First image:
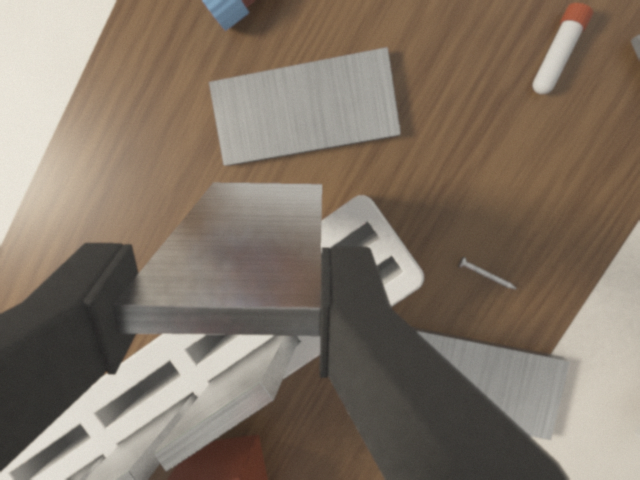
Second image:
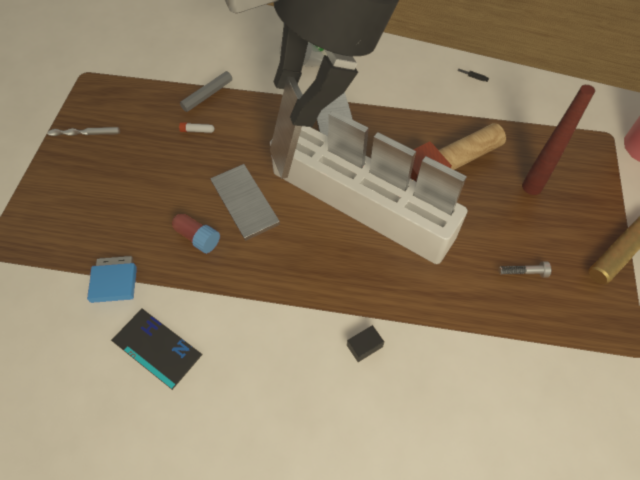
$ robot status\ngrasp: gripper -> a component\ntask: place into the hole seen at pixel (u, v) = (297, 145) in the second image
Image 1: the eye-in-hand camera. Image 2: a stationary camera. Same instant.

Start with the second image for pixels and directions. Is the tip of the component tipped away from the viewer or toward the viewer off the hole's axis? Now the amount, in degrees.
9° toward

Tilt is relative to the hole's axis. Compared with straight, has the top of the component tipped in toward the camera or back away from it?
It has tipped 9 degrees back away from the camera.

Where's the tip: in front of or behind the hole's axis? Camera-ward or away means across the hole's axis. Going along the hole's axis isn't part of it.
in front

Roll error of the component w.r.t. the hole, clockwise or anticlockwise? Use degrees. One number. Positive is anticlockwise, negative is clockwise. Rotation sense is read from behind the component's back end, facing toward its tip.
-37

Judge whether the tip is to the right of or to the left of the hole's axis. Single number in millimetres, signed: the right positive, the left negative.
-19.6

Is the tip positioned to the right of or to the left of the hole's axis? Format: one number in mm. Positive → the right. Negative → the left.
-19.6
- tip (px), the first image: [267, 191]
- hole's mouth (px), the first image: [330, 260]
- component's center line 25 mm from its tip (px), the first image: [258, 215]
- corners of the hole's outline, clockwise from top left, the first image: [282, 281], [367, 221], [379, 238], [293, 297]
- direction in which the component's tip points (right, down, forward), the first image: [0.00, -0.38, 0.92]
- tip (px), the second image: [278, 164]
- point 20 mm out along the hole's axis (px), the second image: [296, 131]
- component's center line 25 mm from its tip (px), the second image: [283, 144]
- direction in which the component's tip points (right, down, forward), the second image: [-0.25, 0.63, 0.73]
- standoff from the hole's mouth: 8.1 mm
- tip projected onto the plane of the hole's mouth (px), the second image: [279, 169]
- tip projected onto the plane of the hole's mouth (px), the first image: [272, 192]

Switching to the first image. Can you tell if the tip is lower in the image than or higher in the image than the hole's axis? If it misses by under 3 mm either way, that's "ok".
higher

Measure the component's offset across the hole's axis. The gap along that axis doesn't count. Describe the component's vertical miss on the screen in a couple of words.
Too far up
